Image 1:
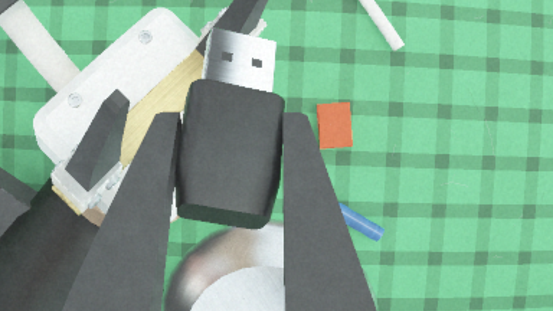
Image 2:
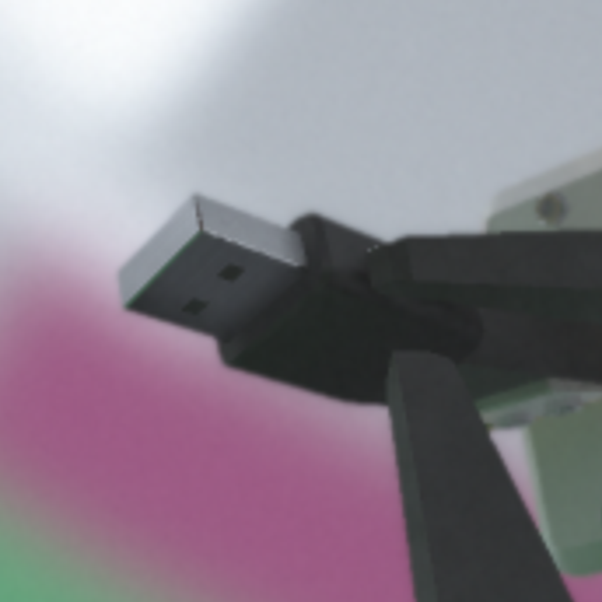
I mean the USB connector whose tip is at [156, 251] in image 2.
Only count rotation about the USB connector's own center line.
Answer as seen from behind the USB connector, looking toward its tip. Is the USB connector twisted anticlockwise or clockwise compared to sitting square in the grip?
Clockwise
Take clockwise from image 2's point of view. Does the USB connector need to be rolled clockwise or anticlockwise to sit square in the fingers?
Clockwise
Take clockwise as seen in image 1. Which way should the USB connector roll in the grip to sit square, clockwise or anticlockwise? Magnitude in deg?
Anticlockwise, 16.8°
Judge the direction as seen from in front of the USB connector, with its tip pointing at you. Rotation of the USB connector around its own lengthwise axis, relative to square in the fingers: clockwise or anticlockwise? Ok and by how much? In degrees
Anticlockwise, 16.8°
